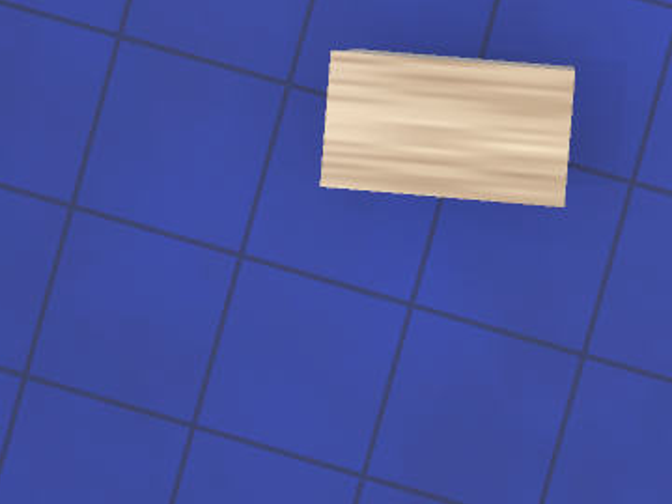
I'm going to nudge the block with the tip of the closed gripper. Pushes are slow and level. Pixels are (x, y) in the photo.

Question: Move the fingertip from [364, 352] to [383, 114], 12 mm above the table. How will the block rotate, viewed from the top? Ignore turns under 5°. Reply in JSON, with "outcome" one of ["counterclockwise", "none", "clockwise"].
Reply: {"outcome": "clockwise"}
